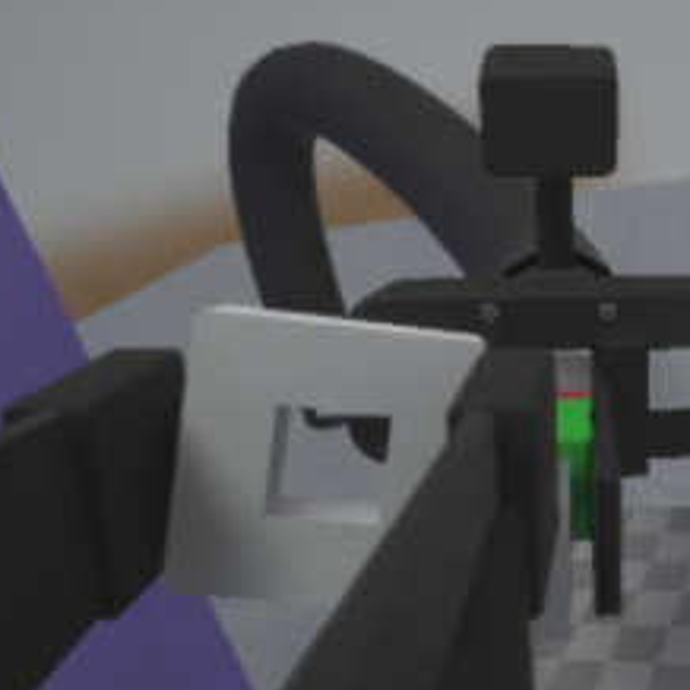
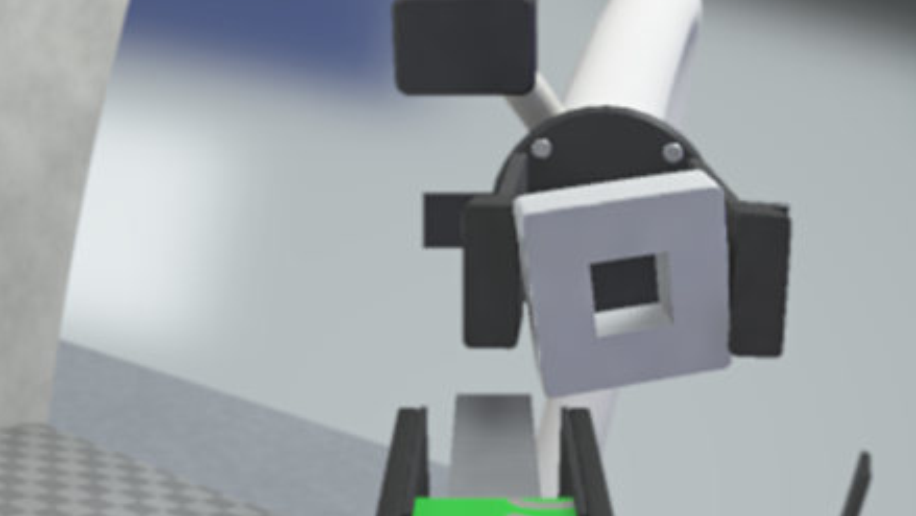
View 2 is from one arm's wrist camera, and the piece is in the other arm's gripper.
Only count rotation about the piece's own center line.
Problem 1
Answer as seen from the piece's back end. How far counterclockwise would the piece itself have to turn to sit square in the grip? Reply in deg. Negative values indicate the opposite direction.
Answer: +8
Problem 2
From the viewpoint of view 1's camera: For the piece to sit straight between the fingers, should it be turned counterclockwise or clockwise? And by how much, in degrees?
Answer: Counterclockwise, 8°
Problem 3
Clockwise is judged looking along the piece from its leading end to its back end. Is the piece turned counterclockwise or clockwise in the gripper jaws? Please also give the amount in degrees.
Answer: Counterclockwise, 8°
